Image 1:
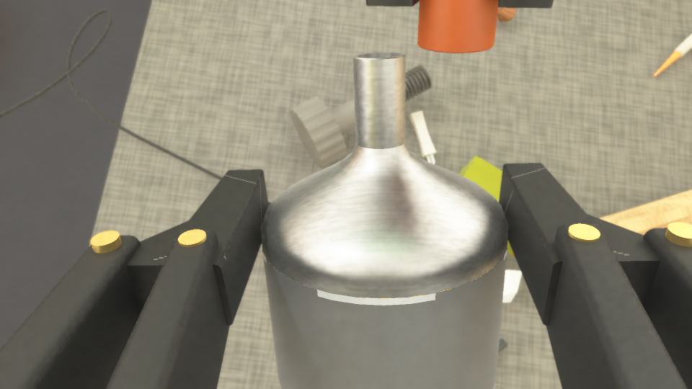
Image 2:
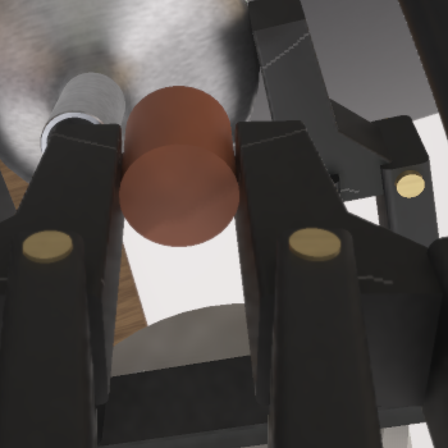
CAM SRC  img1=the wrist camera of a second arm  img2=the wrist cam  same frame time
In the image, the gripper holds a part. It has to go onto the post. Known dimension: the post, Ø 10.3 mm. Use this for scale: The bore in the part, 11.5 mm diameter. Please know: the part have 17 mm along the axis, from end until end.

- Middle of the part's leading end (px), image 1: (455, 45)
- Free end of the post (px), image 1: (378, 55)
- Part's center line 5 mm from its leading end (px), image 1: (457, 17)
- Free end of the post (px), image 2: (76, 145)
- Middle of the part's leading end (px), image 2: (178, 133)
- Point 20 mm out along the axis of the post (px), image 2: (50, 209)
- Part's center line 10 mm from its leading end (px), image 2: (178, 169)
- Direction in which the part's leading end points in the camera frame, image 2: [0.06, -0.50, 0.87]
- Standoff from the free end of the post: 1.4 mm
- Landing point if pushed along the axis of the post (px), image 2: (178, 129)
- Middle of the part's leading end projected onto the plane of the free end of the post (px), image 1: (454, 52)
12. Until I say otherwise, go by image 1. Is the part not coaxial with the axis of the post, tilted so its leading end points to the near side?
No
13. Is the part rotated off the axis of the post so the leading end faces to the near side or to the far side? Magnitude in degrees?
6° to the far side
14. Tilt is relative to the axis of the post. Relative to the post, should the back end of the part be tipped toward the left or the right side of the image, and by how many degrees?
Toward the left side, 2 degrees
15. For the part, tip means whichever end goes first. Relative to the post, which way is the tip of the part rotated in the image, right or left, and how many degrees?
Left, 2 degrees
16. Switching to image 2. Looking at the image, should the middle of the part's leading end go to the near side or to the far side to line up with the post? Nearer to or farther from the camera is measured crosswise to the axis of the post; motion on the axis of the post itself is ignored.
Far side
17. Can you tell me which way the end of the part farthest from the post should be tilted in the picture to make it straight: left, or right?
Left
